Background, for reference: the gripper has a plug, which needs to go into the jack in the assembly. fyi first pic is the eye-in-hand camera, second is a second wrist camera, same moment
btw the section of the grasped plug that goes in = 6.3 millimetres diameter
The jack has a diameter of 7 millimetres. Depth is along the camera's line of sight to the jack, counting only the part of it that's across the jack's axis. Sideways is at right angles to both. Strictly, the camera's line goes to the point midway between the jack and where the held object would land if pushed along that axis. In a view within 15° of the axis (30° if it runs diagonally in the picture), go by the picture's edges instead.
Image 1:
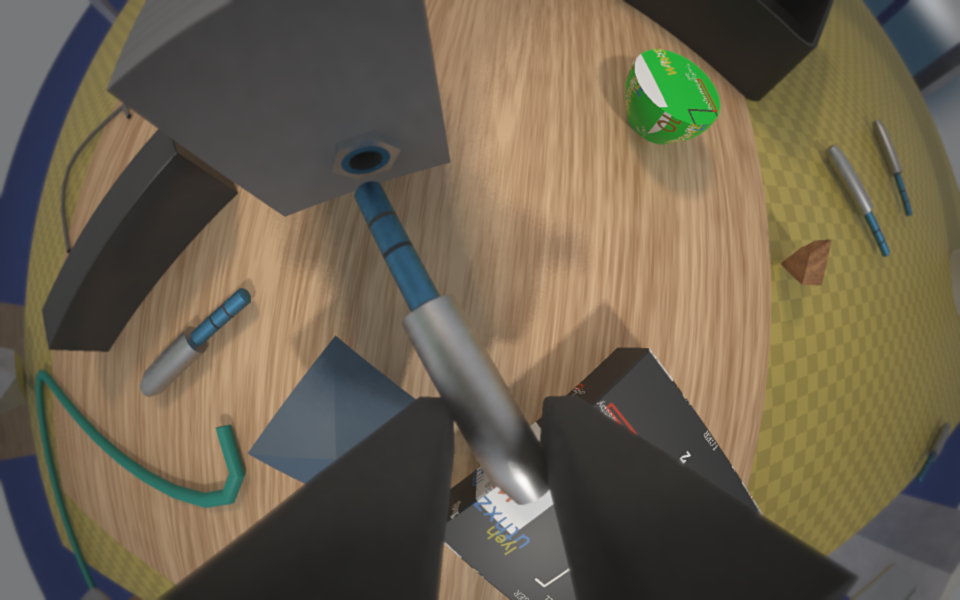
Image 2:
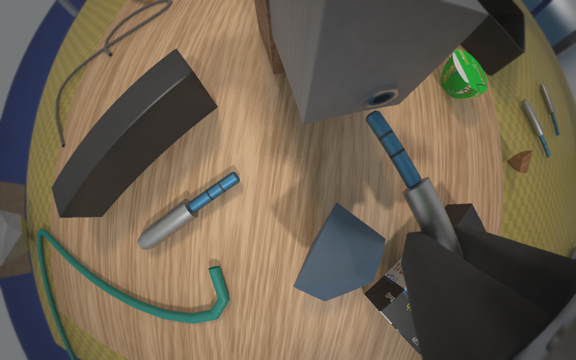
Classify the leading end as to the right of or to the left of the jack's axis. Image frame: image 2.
Left

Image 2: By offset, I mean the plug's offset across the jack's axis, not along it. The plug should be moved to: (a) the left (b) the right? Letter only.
b

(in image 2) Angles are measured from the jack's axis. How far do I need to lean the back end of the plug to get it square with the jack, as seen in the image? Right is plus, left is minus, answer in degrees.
-13.5°

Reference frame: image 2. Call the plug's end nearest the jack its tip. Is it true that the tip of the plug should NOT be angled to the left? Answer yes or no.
yes

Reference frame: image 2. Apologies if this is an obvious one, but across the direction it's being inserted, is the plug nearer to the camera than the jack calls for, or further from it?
further

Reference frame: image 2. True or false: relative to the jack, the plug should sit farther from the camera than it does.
False
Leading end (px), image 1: [366, 188]
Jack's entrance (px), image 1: [365, 160]
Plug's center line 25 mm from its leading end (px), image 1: [416, 287]
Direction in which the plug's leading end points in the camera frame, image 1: [-0.49, -0.86, 0.16]
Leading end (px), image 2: [371, 113]
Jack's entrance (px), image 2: [381, 98]
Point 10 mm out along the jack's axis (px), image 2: [392, 125]
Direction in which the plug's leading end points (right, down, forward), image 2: [-0.49, -0.86, 0.16]
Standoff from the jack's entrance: 2 mm
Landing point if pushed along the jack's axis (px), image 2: [368, 108]
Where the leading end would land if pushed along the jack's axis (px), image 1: [364, 179]
